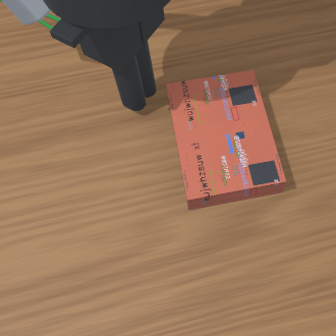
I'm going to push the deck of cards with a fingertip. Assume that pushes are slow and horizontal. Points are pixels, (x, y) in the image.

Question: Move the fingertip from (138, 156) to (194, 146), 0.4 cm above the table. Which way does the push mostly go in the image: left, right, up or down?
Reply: right

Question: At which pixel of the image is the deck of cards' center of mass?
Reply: (222, 136)

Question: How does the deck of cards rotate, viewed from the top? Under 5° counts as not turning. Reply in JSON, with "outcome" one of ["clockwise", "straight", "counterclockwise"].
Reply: {"outcome": "straight"}
